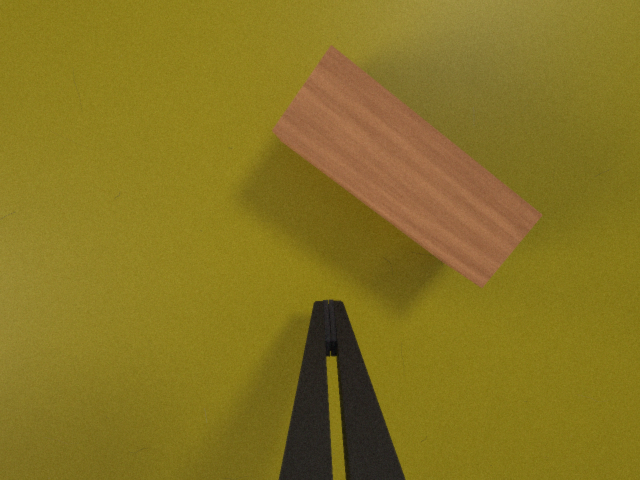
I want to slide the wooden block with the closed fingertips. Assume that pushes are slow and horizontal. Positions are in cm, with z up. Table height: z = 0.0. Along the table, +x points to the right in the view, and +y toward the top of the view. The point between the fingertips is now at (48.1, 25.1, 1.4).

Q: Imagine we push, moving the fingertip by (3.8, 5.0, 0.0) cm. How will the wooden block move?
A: It slides, and turns counterclockwise by about 40° (seen from above).

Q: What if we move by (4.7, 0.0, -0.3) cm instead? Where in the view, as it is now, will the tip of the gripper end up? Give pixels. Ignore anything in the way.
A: (458, 302)

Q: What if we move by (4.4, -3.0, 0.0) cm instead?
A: (449, 383)
